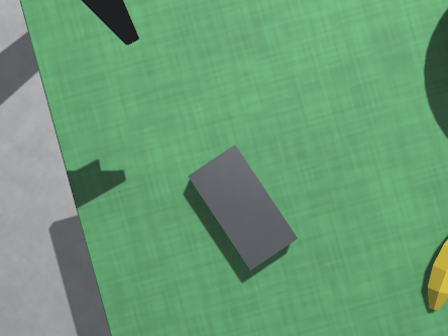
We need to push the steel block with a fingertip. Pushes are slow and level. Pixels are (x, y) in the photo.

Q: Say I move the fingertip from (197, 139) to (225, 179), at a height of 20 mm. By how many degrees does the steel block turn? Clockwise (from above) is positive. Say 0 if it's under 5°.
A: 0
